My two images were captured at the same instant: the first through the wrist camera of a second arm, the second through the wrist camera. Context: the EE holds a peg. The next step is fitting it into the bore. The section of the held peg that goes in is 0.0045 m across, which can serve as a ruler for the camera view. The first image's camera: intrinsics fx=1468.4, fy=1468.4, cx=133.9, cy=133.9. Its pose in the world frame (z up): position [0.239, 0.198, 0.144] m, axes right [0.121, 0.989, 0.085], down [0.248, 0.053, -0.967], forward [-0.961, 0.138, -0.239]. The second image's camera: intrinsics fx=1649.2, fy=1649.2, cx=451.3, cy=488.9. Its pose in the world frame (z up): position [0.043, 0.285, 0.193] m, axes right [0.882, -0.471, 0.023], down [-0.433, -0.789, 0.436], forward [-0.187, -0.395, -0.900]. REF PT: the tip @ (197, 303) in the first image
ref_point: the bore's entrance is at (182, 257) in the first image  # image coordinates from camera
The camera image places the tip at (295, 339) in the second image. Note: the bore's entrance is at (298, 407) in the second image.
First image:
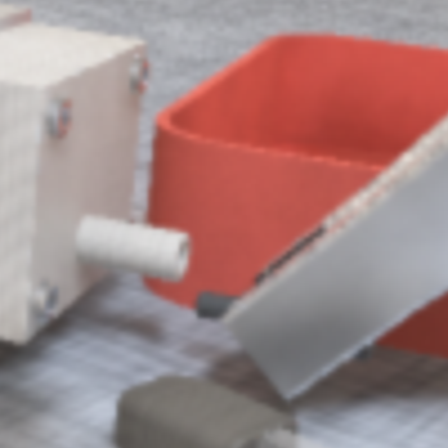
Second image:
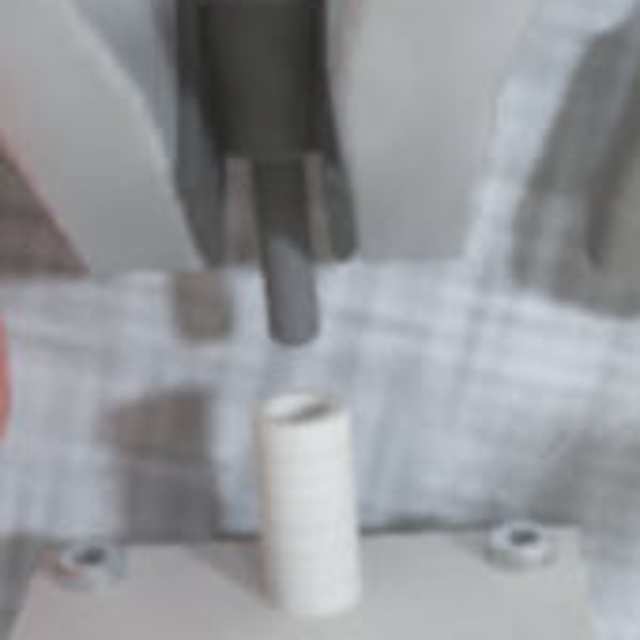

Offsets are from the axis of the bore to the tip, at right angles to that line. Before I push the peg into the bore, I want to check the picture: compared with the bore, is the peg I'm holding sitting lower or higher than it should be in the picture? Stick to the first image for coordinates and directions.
lower
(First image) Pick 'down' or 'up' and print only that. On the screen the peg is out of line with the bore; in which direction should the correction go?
up
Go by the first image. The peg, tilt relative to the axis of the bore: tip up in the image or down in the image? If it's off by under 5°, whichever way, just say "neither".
neither
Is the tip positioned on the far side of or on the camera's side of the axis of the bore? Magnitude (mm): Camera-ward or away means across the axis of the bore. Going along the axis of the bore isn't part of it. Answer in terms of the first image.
Far side, 3.1 mm
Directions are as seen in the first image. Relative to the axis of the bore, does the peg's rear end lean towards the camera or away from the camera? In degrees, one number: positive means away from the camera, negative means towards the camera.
0
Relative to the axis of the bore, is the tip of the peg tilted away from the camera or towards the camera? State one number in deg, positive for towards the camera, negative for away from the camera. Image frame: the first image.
0
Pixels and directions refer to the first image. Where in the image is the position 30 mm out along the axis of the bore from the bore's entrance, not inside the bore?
(359, 291)
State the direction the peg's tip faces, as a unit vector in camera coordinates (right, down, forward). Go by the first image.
[-0.95, -0.13, 0.29]
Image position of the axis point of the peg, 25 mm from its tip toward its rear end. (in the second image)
(265, 49)
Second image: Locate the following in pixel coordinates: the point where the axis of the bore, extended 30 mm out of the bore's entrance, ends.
(267, 42)
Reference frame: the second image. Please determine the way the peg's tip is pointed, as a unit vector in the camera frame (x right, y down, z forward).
[0.05, 0.89, 0.46]
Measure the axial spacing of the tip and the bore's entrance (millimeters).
3.2 mm
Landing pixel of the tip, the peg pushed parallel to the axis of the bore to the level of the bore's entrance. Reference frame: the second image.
(298, 373)
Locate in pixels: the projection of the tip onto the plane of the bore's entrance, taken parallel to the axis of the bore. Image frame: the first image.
(179, 299)
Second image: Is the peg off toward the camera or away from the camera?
away from the camera
